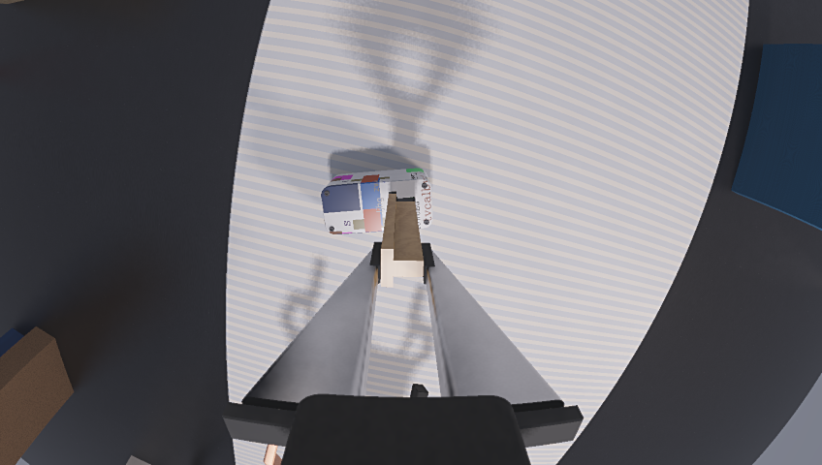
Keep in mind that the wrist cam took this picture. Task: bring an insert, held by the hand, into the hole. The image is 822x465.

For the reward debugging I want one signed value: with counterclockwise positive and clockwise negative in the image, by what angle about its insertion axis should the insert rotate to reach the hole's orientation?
6°
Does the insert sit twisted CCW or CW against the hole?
It sits twisted 6° CW.
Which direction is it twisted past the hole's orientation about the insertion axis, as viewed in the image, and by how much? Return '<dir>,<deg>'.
clockwise,6
